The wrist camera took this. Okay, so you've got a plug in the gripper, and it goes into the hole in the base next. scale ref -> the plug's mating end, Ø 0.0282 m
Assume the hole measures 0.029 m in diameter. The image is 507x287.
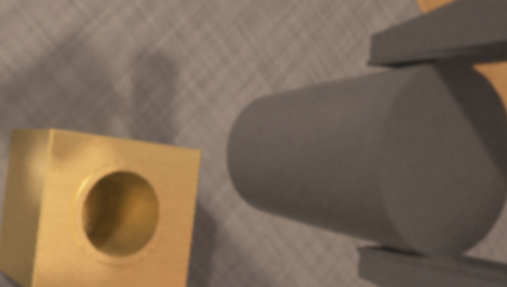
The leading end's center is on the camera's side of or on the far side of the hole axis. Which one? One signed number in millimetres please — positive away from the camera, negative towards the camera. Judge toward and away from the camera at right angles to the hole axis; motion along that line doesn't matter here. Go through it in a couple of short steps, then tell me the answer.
Leading end at [276, 153], hole at [121, 214]
Gap along the axis ≈ 82.5 mm
Pushed straight in, it lands at [107, 146]
Its miss has a component of 24.1 px towards the camera
Scale that way ≈ 2.73 px/mm
Offset = 24.1 / 2.73 = 8.8 mm
Answer: -8.8
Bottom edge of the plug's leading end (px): [267, 212]
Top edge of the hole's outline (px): [128, 170]
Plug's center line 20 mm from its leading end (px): [348, 156]
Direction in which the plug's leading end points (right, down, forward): [-0.42, -0.04, 0.91]
